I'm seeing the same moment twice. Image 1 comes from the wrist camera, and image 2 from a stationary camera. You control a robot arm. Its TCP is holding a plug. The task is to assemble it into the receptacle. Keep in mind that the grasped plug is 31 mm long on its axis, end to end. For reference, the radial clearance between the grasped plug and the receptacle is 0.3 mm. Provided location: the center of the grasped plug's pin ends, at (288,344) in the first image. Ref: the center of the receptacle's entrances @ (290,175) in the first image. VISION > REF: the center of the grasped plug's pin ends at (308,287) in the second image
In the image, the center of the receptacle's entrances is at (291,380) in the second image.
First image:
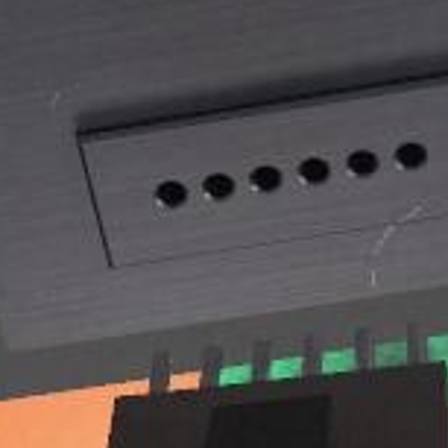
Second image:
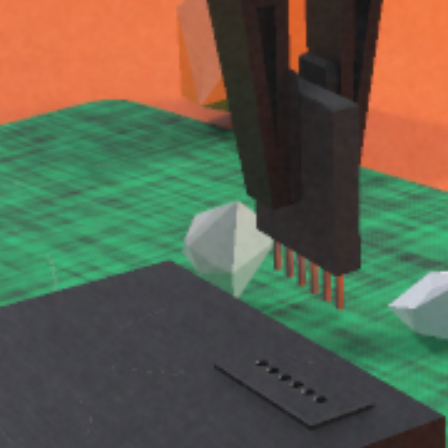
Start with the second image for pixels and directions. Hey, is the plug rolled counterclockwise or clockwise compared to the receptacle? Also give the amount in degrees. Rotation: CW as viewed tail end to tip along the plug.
0°
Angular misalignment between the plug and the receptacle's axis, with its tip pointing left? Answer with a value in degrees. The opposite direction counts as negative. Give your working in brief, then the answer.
Tip at (308,287)
30 mm back along its center line: (302,95)
If it were straight, that would be at (293,92)
The difference has a component of 8.9 px right
At about 6.95 px/mm, that's 8.9 / 6.95 = 1.3 mm
Its tail end leans asin(1.3 / 30) = 2° that way, so its tip points left
So: 2
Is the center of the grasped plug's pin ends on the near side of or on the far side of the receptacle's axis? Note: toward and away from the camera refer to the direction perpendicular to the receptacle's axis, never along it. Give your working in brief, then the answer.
The second image: tip at (308,287), receptacle at (291,380)
The first image: tip at (288,344), receptacle at (290,175)
Let g be the gap along the axis, d the offset away from the second image's camera, and s the offset to the right in the second image
s ≈ 3.8 mm
In the second image it looks 14.1 mm out along the axis: 0.9 g + 0.43 d = 14.1
In the first image it looks -0.6 mm across the axis (right is positive): 0.92 d - 0.4 s = -0.6
Solving: g = 15.2 mm, d = 1.0 mm
So: Far side
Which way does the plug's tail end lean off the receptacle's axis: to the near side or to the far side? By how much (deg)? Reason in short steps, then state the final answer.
If it were straight, the plug would be seen about 68° from end-on
It's seen about 65° from end-on
Its tail end leans 68 - 65 = 3° to the near side, so its tip points to the far side
So: Near side, 3°
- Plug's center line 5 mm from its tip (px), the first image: (285,390)
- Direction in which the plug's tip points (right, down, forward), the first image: [0.09, -0.59, 0.80]
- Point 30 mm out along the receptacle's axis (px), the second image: (276,198)
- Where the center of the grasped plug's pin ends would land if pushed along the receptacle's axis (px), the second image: (314,376)
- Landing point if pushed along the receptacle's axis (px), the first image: (283,220)
